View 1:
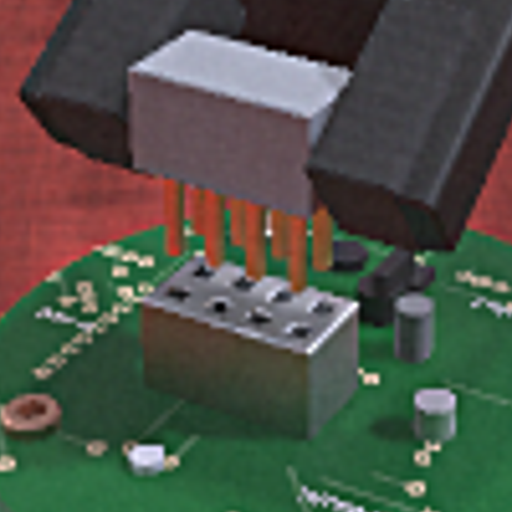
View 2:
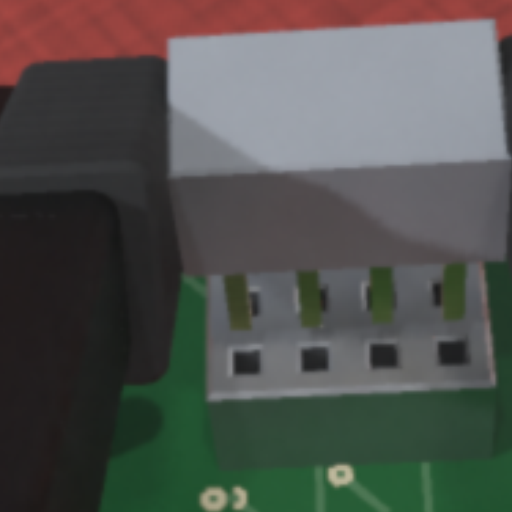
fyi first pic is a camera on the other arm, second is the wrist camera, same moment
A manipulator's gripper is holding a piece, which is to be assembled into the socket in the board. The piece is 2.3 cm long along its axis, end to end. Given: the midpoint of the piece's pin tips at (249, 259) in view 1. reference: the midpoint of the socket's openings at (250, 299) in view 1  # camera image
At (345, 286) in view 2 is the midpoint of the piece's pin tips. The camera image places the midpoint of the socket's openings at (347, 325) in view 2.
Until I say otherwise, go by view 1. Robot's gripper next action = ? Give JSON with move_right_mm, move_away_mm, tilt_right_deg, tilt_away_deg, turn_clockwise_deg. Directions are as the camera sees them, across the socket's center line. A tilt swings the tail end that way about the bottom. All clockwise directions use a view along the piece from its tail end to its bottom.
{"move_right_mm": 0.1, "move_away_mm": 0.2, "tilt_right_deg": 0, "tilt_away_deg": 0, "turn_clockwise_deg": 0}

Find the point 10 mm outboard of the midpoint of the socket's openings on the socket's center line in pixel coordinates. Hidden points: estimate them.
(249, 221)

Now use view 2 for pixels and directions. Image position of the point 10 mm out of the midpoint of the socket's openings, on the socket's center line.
(343, 252)

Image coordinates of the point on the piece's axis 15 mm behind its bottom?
(338, 165)

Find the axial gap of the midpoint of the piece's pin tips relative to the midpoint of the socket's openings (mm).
5.3 mm

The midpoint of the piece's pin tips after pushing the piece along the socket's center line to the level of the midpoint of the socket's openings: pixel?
(347, 323)

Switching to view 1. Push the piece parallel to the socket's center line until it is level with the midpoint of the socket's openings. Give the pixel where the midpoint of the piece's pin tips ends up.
(249, 300)
